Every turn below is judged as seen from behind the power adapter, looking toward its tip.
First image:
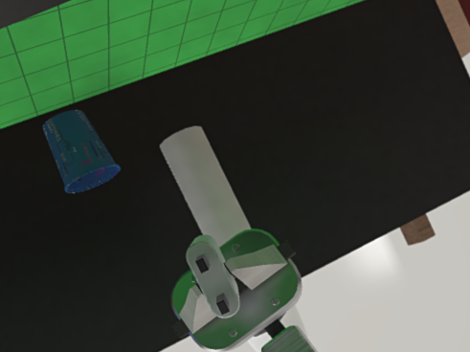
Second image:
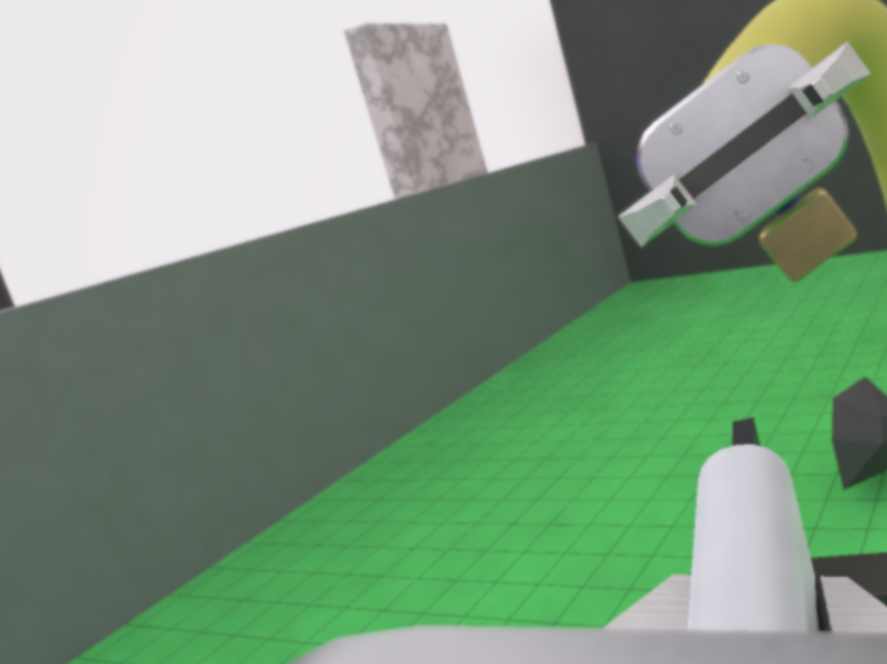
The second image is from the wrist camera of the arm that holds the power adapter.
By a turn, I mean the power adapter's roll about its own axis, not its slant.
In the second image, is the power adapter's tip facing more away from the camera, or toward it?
Away
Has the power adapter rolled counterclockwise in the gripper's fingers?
Yes
